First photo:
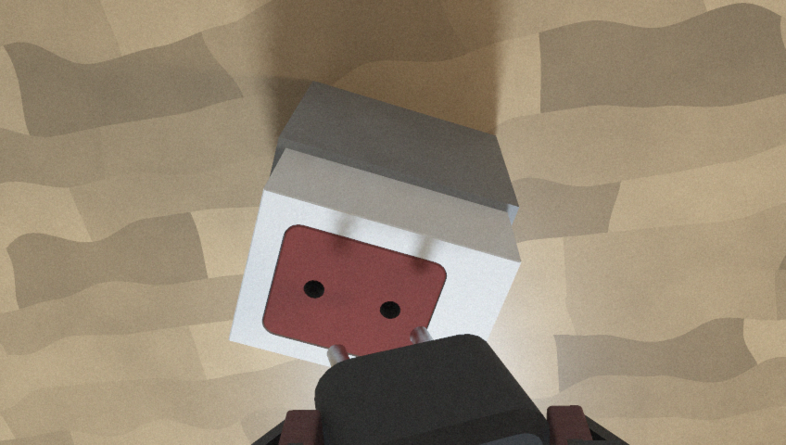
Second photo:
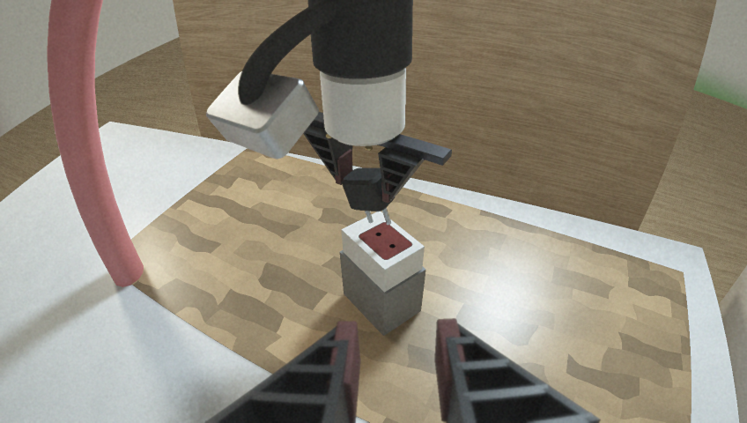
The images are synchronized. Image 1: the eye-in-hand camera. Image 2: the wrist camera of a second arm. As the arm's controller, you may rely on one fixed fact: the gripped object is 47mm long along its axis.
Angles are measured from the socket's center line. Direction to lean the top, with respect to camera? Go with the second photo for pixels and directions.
Toward the camera.
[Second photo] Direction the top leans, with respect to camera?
Away from the camera.
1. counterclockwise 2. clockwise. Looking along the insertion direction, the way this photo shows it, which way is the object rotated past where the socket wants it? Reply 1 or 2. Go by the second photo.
1
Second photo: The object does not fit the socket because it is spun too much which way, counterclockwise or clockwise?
counterclockwise
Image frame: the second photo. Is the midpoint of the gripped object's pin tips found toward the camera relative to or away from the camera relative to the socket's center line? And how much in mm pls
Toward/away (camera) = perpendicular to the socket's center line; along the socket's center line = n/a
5.6 mm away
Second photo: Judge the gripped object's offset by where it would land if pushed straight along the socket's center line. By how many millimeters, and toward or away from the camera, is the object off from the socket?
5.6 mm away from the camera.
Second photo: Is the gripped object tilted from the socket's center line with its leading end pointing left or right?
right
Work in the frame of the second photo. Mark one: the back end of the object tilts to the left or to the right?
left
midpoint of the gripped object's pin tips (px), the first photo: (377, 342)
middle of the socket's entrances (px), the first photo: (352, 299)
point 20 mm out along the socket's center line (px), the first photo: (343, 349)
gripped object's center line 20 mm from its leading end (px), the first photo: (405, 397)
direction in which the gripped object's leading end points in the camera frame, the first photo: [-0.29, -0.38, 0.88]
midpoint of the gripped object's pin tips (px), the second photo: (380, 223)
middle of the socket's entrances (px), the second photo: (385, 240)
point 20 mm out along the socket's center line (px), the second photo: (385, 222)
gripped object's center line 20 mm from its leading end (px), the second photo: (373, 202)
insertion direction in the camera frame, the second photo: [0.01, 0.78, 0.63]
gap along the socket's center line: 14.4 mm
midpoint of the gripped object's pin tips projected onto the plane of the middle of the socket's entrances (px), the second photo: (380, 235)
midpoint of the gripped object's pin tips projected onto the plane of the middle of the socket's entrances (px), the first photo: (381, 307)
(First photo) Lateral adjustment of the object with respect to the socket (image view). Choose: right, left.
Left
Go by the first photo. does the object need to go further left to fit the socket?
yes
